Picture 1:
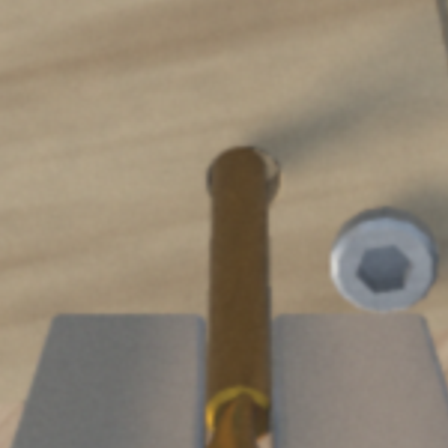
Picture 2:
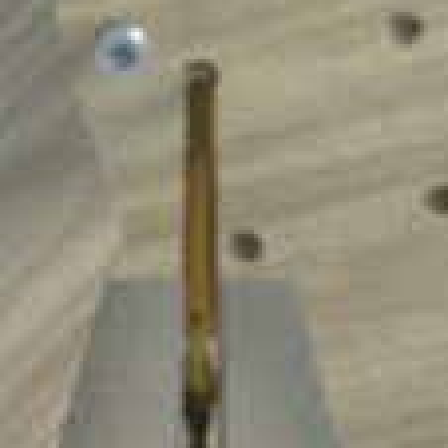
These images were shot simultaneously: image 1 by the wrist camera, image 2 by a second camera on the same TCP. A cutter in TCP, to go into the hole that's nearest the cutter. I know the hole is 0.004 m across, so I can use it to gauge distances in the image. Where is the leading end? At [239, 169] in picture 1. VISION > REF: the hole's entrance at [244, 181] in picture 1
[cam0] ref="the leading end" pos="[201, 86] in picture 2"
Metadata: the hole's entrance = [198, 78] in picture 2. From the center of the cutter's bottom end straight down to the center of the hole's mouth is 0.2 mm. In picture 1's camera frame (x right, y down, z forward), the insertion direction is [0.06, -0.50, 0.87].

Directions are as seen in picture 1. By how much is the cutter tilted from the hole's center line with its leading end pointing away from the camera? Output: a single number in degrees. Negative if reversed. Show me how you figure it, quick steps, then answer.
Leading end at [239, 169]
20 mm back along its center line: [239, 354]
If it were straight, that would be at [215, 359]
The difference has a component of 8.3 px toward the camera
At about 18.46 px/mm, that's 8.3 / 18.46 = 0.4 mm
Its back end leans asin(0.4 / 20) = 1° that way, so its leading end points away from the camera
Answer: 1
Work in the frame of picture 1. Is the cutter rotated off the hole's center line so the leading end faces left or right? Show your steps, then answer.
Leading end at [239, 169]
20 mm back along its center line: [239, 354]
If it were straight, that would be at [215, 359]
The difference has a component of 23.8 px right
At about 21.67 px/mm, that's 23.8 / 21.67 = 1.1 mm
Its back end leans asin(1.1 / 20) = 3° that way, so its leading end points left
Answer: Left
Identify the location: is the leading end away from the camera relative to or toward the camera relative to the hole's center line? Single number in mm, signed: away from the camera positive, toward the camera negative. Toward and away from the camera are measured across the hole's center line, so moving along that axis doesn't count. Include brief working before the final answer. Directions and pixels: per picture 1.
Picture 1: leading end at [239, 169], hole at [244, 181]
Picture 2: leading end at [201, 86], hole at [198, 78]
Let g be the gap along the axis, d the offset away from picture 1's camera, and s the offset to the right in picture 1
s ≈ -0.4 mm
In picture 1 it looks -0.6 mm out along the axis: 0.45 g + 0.89 d = -0.6
In picture 2 it looks 0.8 mm out along the axis: 0.65 g - 0.75 d - 0.13 s = 0.8
Solving: g = 0.2 mm, d = -0.8 mm
Answer: -0.8
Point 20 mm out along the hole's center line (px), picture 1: [221, 372]
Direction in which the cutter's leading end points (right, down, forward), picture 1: [0.00, -0.48, 0.88]
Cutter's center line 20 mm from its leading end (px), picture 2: [200, 266]
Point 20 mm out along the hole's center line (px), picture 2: [210, 253]
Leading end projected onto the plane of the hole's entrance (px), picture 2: [201, 85]
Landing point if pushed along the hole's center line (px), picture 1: [239, 167]
